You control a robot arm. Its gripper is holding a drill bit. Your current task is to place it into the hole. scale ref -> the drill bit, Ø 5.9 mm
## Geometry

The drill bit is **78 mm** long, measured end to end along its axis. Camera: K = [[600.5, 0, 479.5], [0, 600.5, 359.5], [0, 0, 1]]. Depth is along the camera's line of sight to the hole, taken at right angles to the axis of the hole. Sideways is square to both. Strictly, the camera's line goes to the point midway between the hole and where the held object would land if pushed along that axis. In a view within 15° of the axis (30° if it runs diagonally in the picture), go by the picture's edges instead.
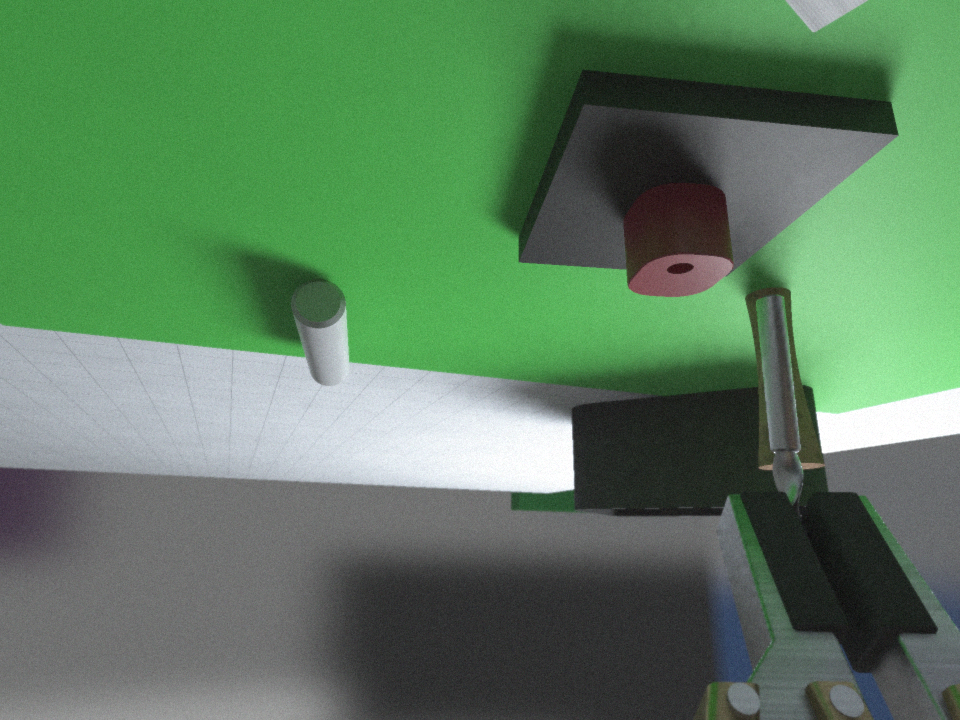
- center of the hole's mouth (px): (680, 268)
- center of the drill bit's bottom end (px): (769, 297)
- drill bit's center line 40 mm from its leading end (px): (788, 475)
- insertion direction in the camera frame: [0.01, -0.96, 0.29]
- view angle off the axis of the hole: 66°
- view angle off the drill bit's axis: 72°
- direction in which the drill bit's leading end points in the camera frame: [0.01, -0.97, 0.23]
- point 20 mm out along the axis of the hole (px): (686, 338)
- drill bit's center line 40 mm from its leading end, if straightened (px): (794, 474)
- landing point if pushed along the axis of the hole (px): (760, 231)
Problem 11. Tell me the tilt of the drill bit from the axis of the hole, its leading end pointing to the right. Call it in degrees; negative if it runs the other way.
1
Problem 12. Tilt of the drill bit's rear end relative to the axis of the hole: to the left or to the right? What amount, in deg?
left, 1°
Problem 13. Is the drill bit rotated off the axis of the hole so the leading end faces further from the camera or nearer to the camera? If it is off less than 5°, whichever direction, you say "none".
none
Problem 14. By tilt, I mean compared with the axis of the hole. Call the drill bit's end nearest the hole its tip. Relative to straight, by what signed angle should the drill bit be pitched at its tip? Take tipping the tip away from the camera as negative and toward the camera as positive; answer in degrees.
-3°
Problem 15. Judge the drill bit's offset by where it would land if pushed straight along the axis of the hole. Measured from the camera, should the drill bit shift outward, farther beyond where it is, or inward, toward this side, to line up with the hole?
Outward
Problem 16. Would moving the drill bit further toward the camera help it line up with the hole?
No
